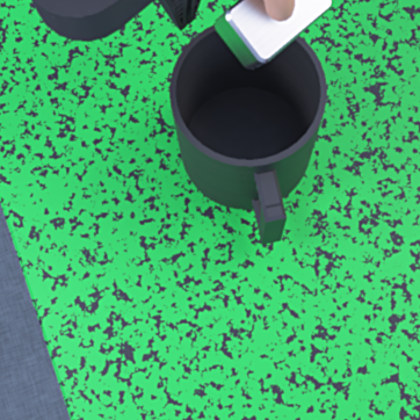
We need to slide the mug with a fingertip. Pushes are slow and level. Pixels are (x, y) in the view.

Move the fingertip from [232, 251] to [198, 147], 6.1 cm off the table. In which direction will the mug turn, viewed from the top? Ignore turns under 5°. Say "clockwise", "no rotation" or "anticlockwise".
clockwise
